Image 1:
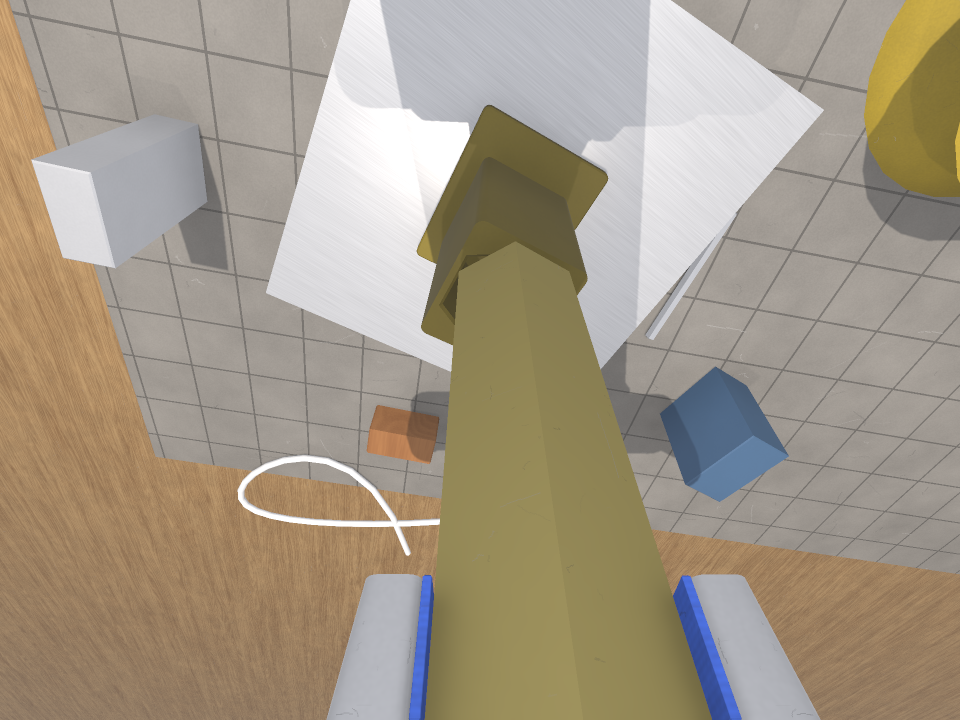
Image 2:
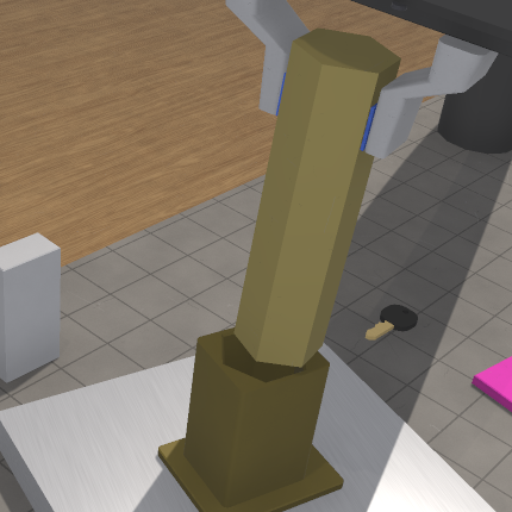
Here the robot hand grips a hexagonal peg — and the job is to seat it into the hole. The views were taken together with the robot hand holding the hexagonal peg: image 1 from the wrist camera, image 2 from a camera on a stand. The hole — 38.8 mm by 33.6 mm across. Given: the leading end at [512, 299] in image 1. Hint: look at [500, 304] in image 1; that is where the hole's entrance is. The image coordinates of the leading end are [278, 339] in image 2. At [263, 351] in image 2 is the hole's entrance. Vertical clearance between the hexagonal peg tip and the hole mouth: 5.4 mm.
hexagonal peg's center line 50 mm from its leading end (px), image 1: [524, 406]
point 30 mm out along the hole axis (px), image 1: [500, 359]
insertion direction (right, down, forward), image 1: [0.04, -0.60, 0.80]
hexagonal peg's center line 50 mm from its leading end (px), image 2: [301, 241]
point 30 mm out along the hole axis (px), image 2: [273, 294]
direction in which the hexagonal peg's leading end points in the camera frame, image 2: [-0.15, 0.77, 0.61]
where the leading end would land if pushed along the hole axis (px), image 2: [276, 349]
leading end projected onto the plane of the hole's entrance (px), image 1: [512, 290]

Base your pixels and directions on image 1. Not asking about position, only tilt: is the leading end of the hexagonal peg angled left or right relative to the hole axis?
left

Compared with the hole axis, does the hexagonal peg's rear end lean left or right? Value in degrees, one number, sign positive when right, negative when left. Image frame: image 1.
2

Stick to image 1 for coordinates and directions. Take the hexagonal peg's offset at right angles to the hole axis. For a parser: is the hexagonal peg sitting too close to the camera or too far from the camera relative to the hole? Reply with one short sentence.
It is too close to the camera.

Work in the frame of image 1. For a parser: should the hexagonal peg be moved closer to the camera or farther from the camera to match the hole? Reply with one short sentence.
It should be moved farther from the camera.

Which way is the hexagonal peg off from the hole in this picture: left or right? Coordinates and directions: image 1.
right

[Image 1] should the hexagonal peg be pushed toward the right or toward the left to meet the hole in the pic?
toward the left

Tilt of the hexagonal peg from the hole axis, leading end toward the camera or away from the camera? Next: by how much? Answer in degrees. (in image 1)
0°

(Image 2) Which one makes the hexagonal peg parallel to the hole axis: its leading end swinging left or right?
right

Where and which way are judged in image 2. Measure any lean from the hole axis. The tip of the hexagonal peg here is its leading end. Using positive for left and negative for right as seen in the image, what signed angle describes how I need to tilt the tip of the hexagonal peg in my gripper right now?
-2°
